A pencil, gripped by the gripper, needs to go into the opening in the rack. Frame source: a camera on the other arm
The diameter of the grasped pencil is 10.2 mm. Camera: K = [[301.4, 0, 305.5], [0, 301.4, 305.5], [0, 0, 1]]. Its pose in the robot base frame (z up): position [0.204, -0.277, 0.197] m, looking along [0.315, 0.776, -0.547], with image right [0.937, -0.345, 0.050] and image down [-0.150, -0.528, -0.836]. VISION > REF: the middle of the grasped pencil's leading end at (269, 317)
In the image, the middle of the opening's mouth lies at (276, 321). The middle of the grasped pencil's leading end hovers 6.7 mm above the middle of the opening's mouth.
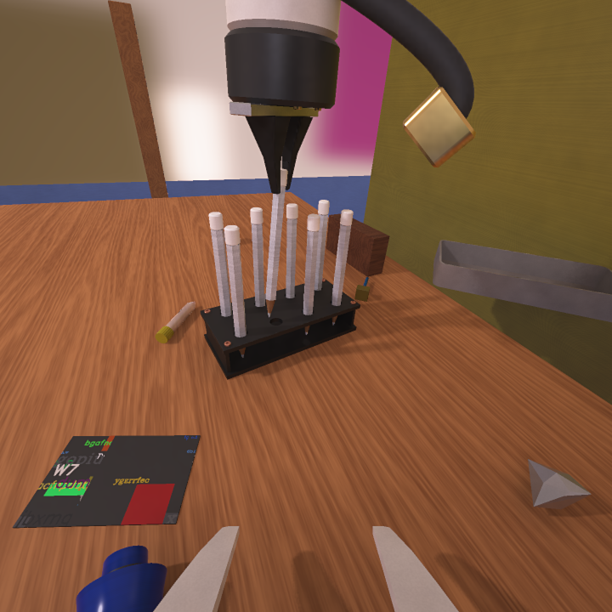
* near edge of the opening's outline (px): (276, 325)
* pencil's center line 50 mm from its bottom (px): (273, 262)
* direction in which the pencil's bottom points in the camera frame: [-0.12, 0.92, 0.38]
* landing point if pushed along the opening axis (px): (269, 323)

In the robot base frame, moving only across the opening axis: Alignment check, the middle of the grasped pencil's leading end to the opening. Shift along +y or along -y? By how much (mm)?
0 mm

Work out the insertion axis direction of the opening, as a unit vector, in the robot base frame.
[0.00, 0.00, -1.00]

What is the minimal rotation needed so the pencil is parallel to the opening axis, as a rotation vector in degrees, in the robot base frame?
[8, -7, 0]

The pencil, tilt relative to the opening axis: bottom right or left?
left

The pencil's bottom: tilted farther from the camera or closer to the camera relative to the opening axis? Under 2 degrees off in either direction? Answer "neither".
closer

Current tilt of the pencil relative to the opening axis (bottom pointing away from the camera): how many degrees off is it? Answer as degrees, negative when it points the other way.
-10

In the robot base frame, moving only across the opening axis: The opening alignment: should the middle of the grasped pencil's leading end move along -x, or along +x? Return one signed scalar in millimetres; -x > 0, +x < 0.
-7
